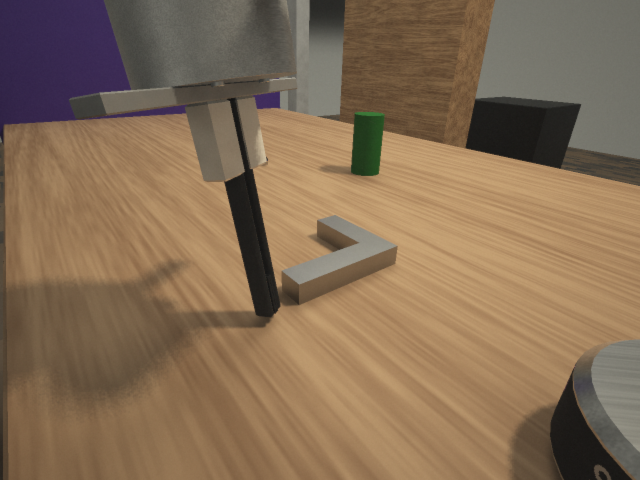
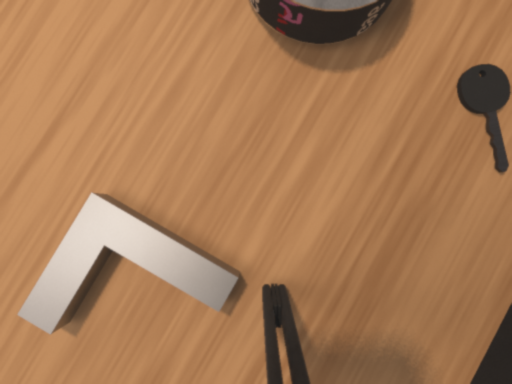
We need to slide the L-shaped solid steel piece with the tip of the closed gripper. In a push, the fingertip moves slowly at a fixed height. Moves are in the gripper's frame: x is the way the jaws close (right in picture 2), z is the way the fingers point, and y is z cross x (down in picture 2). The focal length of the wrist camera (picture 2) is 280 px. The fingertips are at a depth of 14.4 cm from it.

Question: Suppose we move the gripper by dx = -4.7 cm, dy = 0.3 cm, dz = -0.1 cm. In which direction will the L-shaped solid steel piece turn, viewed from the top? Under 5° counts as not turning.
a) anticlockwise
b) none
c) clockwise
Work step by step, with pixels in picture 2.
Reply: The push goes from (274, 292) to (181, 299).
In picture 2, it goes mostly left.
The center of mass is at (126, 259).
The push's line passes below the center of mass.
Pushing left, below the center of mass, turns it clockwise.
Answer: c

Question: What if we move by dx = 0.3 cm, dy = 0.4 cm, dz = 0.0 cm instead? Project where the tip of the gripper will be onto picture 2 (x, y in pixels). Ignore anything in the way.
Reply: (280, 300)
